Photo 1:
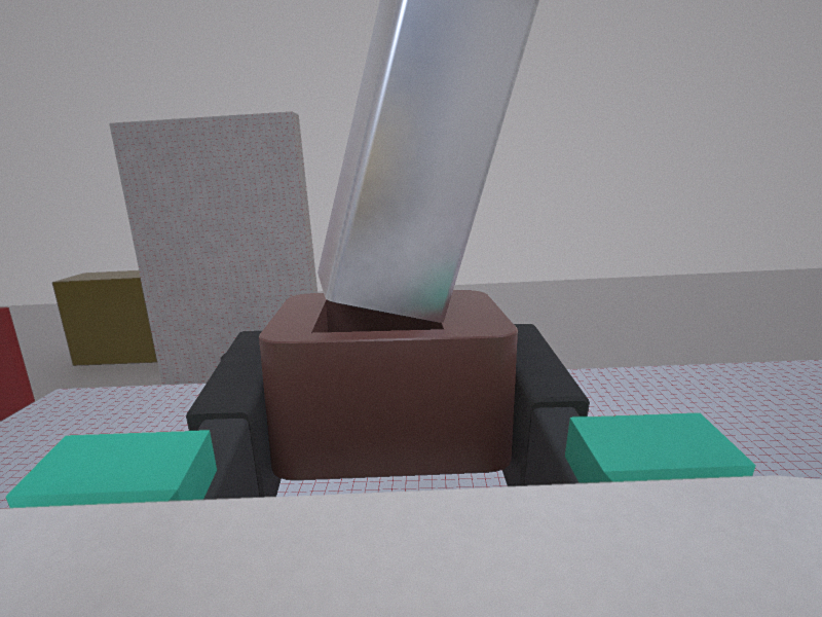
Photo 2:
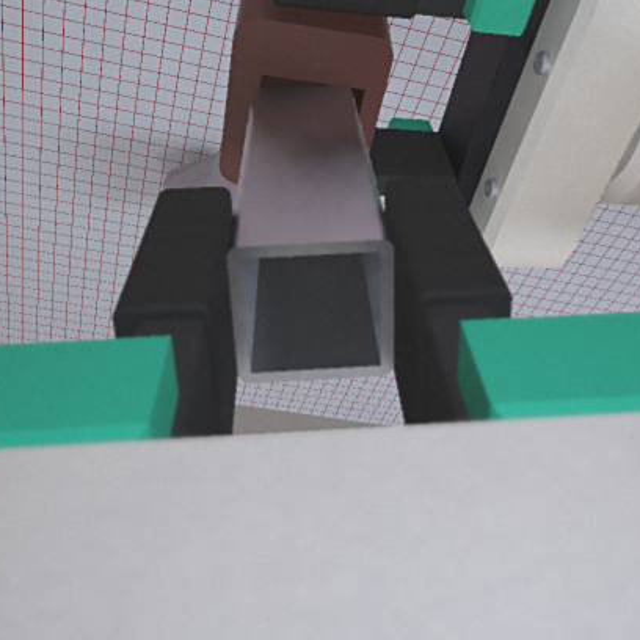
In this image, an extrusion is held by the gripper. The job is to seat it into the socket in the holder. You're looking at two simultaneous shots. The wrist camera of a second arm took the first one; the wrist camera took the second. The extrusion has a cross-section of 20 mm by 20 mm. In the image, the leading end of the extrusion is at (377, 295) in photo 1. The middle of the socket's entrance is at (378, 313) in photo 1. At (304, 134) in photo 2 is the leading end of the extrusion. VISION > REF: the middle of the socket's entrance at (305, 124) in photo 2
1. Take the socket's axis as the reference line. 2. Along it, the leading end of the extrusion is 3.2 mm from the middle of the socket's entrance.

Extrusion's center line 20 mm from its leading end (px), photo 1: (406, 182)
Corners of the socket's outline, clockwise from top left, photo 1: (326, 300), (431, 297), (444, 329), (311, 332)
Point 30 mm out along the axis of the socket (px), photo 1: (373, 134)
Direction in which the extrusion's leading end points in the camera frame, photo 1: [-0.26, 0.94, 0.23]
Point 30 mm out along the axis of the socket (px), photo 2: (303, 223)
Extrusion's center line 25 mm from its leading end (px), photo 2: (306, 184)
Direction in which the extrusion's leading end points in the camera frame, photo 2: [-0.05, -0.39, 0.92]
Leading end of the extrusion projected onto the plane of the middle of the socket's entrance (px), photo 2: (304, 125)
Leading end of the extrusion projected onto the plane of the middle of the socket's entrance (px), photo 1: (377, 312)
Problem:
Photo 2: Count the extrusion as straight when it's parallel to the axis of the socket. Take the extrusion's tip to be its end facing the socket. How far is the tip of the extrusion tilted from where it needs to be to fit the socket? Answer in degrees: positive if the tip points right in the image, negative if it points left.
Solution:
-2°
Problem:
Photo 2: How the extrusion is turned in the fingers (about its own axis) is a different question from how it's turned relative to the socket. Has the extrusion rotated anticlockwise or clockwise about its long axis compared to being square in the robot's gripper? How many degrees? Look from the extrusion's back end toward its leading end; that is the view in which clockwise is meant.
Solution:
0°
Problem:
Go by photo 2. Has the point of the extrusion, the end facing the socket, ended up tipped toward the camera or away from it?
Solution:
Away from it
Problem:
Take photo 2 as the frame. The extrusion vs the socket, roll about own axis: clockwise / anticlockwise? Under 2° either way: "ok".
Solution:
Anticlockwise
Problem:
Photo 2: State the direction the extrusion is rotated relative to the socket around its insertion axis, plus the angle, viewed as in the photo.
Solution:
counterclockwise, 11°
